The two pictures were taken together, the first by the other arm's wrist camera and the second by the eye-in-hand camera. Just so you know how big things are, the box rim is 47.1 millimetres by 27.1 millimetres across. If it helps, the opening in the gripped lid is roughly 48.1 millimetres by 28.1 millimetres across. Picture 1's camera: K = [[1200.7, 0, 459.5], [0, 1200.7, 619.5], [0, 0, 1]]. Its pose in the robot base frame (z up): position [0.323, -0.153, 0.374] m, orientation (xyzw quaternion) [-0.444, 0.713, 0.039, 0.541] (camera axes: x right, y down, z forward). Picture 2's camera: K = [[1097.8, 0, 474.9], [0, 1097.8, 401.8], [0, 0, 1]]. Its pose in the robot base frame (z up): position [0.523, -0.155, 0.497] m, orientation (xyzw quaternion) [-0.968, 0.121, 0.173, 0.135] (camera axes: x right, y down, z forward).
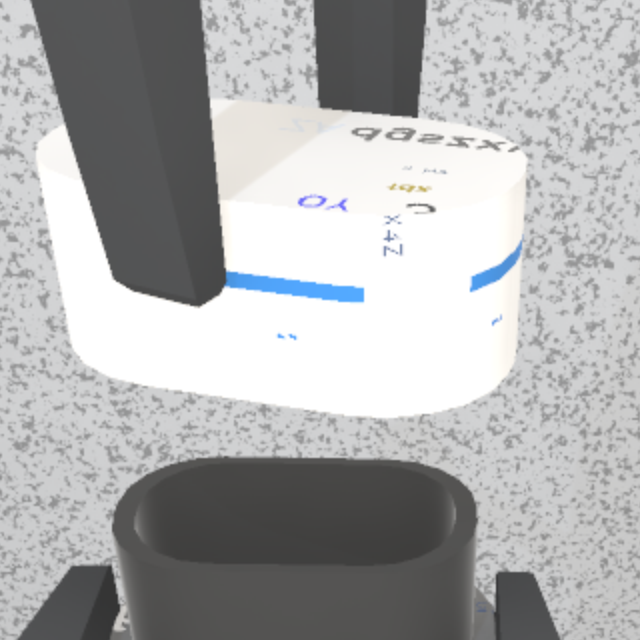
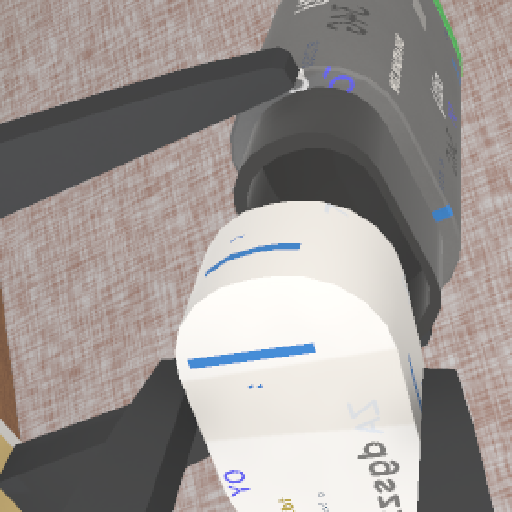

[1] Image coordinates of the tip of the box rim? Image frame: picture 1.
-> [297, 511]

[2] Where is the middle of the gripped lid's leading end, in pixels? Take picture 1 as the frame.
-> [295, 339]

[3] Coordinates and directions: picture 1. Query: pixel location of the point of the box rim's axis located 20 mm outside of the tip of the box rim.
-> [287, 371]

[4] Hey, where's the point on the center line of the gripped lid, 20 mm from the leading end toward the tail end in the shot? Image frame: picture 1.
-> [283, 164]

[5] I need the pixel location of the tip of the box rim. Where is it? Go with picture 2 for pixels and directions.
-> [340, 252]

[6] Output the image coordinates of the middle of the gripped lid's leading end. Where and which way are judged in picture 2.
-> [321, 341]

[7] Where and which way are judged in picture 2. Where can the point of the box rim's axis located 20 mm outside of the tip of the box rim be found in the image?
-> [330, 313]

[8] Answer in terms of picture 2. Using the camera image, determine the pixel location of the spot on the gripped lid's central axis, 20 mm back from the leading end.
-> [308, 419]

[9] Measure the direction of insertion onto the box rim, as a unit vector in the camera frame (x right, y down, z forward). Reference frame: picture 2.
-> [-0.01, -0.62, 0.79]

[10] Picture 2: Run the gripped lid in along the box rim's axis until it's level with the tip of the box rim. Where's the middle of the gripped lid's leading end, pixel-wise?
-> [335, 262]

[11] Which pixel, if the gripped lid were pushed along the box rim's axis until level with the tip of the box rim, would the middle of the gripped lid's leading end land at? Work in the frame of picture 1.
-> [306, 519]

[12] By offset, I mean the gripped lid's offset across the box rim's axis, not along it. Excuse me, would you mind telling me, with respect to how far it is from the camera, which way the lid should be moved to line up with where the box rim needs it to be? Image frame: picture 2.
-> Nearer the camera

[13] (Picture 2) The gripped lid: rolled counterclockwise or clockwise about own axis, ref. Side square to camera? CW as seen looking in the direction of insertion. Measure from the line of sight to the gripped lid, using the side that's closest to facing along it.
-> Counterclockwise

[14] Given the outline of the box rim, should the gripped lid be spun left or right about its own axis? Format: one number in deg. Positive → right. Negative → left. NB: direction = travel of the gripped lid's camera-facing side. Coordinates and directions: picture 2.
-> -14.7

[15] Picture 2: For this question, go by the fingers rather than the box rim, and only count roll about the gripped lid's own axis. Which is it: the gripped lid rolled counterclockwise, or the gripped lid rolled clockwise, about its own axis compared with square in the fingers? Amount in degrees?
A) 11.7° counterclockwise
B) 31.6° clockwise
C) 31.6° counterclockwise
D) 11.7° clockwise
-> A

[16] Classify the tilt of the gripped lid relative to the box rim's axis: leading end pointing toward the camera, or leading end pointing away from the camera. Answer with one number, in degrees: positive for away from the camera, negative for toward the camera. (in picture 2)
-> 0.0

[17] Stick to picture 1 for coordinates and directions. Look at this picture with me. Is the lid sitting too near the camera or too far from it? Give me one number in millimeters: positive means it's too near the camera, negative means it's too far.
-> +2 mm

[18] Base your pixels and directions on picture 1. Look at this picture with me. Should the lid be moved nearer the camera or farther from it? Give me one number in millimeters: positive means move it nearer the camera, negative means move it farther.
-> -2 mm
